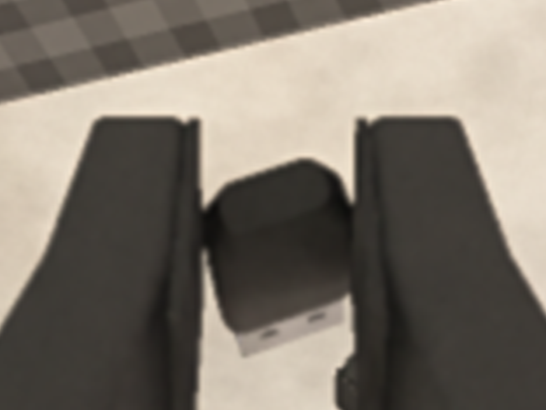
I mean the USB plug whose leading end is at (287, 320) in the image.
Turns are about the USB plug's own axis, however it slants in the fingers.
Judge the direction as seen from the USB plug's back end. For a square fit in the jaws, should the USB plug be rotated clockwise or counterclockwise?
Clockwise
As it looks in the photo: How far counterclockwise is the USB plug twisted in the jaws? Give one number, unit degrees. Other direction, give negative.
18
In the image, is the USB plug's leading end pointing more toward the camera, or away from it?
Away
